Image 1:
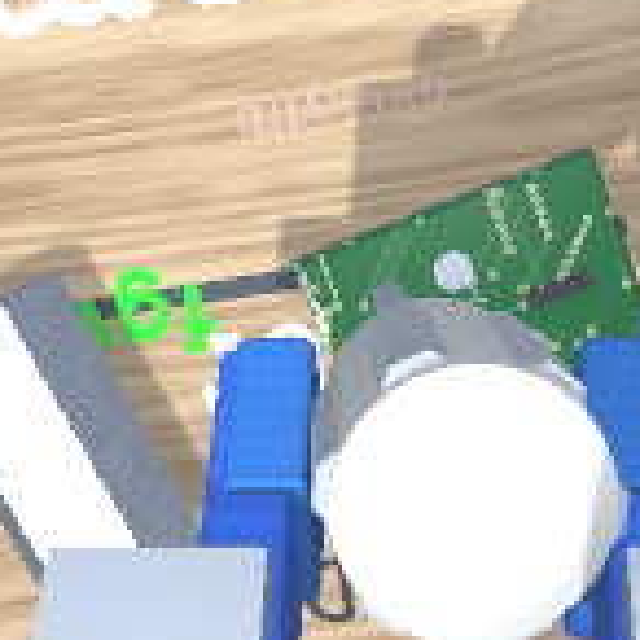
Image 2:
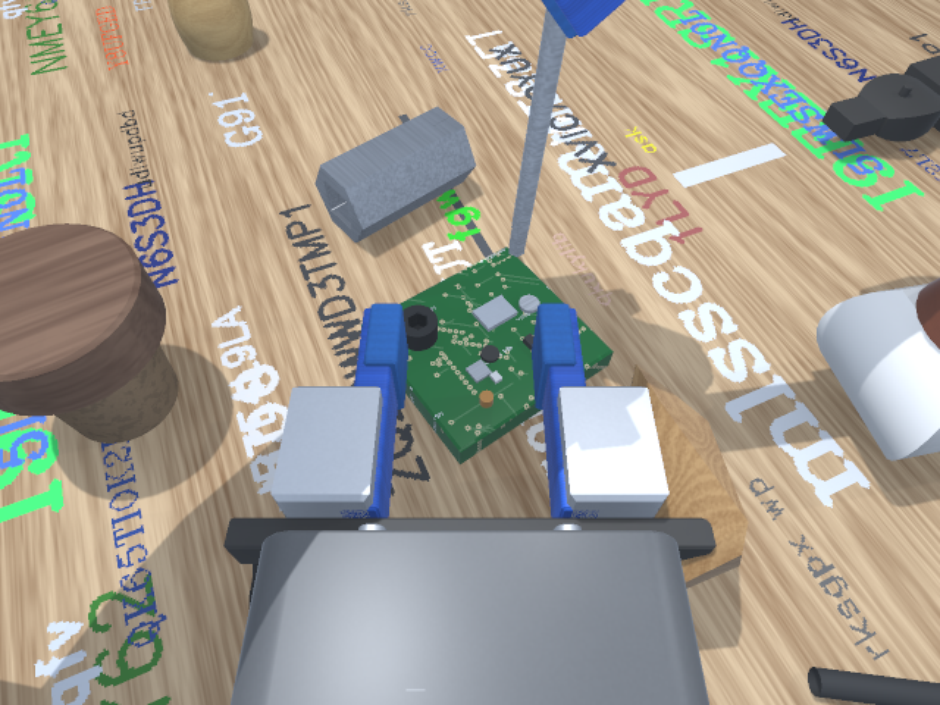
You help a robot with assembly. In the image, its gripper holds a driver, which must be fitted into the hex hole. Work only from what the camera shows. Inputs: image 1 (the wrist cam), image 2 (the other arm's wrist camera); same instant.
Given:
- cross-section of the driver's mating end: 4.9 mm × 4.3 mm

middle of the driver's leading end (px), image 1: (388, 296)
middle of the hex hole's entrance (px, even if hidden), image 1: (469, 493)
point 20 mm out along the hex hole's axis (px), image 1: (477, 530)
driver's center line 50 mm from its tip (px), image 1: (412, 354)
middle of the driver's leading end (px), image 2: (516, 251)
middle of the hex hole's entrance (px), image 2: (417, 320)
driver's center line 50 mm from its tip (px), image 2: (542, 103)
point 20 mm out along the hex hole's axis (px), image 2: (413, 273)
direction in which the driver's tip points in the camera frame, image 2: [-0.05, 0.51, 0.86]
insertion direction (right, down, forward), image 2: [-0.02, 0.55, 0.83]
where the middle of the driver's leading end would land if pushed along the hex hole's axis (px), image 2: (514, 266)
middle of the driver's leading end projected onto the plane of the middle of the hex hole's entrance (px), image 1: (388, 289)
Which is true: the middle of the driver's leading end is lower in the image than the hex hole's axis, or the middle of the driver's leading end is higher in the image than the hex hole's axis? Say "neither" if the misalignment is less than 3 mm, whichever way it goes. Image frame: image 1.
higher
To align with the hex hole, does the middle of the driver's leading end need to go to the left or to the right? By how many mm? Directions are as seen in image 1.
right, 12.6 mm
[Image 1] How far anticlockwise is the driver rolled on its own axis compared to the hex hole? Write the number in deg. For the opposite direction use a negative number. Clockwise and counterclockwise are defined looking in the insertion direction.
-5
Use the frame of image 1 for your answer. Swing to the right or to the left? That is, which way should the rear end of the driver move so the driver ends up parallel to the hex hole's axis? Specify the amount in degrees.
left, 3°
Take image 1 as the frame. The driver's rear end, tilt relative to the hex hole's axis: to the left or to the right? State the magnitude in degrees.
right, 3°
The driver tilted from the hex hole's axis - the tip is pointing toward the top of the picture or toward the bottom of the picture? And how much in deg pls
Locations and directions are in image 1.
down, 1°
